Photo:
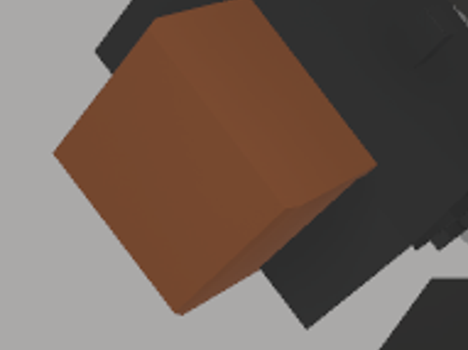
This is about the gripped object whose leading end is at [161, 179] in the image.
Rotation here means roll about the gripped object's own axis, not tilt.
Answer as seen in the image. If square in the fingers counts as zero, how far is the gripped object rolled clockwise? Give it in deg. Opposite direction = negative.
14
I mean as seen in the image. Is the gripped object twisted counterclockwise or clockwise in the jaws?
clockwise
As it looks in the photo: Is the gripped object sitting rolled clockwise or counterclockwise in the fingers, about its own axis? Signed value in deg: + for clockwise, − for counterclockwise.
14
